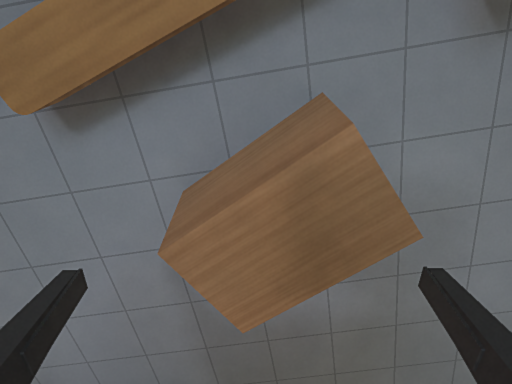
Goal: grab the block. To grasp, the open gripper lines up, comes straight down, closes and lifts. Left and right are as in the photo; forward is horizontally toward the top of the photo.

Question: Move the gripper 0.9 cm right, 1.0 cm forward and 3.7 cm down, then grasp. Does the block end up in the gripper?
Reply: Yes.
